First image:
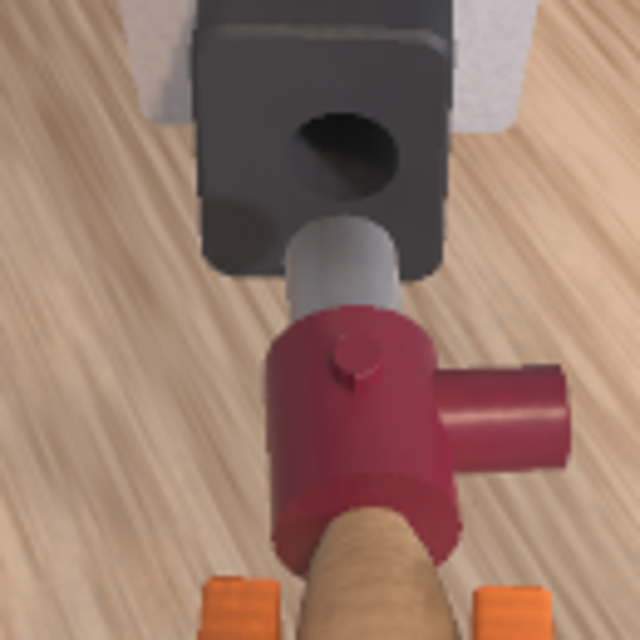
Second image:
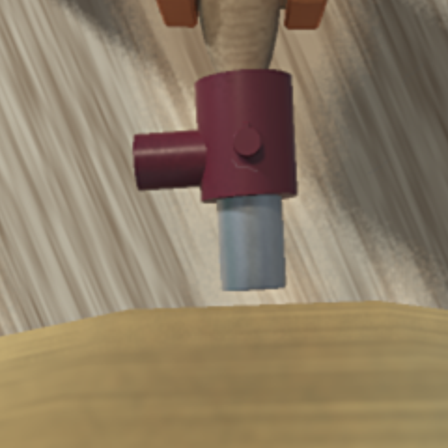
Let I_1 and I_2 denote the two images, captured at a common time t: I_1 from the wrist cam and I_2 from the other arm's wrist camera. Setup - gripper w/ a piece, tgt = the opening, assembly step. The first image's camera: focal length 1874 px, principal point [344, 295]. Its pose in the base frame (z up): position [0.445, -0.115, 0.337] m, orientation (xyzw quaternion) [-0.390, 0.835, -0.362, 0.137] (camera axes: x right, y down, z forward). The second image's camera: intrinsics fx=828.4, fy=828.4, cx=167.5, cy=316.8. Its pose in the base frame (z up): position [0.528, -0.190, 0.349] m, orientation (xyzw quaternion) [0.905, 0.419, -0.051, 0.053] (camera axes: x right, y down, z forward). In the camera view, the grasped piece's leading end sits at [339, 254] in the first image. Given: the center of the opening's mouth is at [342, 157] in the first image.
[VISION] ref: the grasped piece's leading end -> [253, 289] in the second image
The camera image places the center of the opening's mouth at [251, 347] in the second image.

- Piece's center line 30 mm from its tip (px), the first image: [367, 536]
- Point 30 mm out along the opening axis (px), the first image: [327, 415]
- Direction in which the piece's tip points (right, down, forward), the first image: [-0.07, -0.70, 0.71]
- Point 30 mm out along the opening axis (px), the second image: [263, 131]
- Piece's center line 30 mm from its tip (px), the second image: [242, 79]
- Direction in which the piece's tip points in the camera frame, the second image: [0.06, 1.00, 0.05]
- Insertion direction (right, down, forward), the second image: [-0.05, 1.00, 0.07]
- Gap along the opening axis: 8 mm
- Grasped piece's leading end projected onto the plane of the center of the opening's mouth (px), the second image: [250, 344]
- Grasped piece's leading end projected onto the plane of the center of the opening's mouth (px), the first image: [343, 192]
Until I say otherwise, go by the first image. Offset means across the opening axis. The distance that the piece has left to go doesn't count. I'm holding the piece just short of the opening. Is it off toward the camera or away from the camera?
It's off away from the camera.
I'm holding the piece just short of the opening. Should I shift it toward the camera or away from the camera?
I should shift it toward the camera.
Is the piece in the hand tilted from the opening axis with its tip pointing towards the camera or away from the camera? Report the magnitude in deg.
Towards, 1°
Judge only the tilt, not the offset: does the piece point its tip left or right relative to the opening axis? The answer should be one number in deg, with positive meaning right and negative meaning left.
-6
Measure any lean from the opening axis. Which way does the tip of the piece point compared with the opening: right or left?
Left
